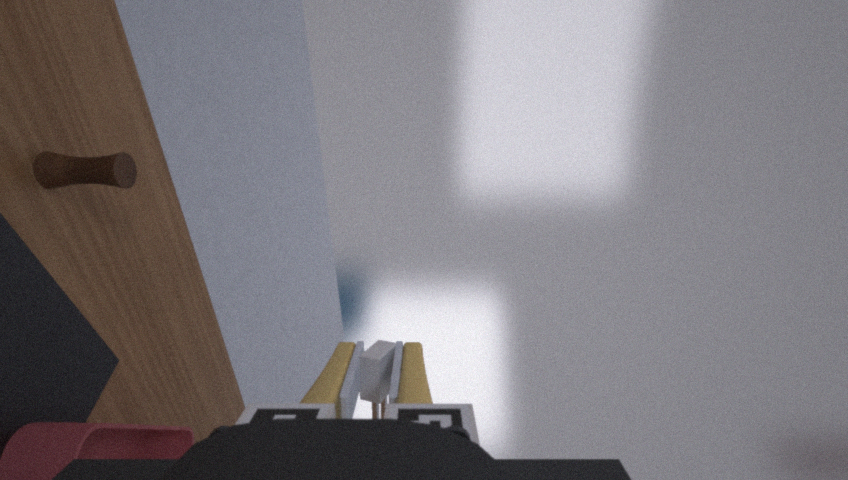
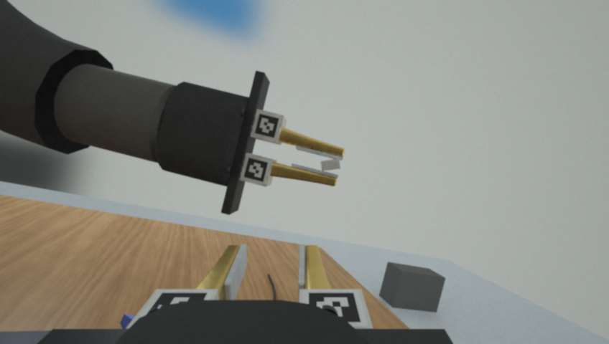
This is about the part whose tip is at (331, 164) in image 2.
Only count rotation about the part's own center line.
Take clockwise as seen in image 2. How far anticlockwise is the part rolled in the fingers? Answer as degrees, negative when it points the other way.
22.0
